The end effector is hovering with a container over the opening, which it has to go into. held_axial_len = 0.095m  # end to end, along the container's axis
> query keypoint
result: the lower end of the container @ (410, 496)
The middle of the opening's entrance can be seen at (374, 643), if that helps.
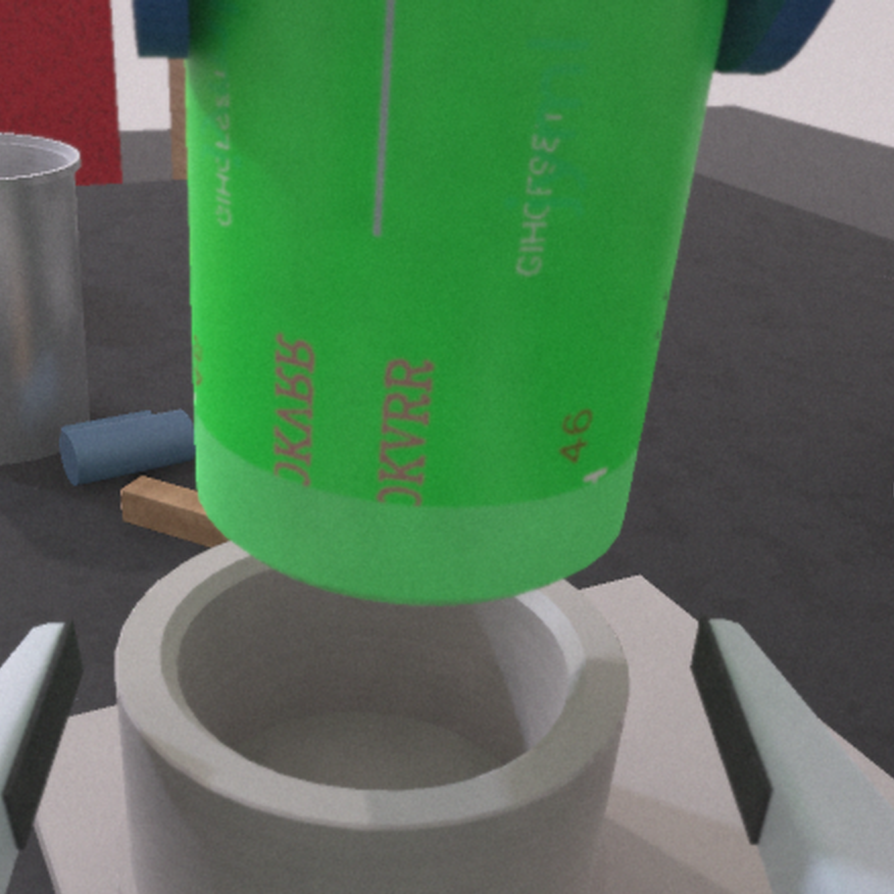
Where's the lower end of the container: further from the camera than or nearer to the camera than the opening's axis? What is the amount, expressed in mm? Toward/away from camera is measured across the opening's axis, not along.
4 mm nearer

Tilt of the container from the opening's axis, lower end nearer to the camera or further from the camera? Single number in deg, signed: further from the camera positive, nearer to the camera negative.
+1

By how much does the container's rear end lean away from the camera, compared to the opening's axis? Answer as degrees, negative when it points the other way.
-1

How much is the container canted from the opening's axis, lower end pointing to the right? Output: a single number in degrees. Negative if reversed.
-1

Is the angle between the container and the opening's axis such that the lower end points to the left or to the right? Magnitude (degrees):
1 deg left
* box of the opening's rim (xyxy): [176, 543, 570, 777]
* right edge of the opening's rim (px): (569, 656)
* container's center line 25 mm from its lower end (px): (427, 287)
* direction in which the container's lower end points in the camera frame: [-0.07, 0.85, 0.52]
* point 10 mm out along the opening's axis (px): (378, 578)

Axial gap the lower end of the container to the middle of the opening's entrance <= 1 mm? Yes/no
no
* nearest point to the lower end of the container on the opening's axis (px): (384, 479)
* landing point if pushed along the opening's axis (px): (397, 662)
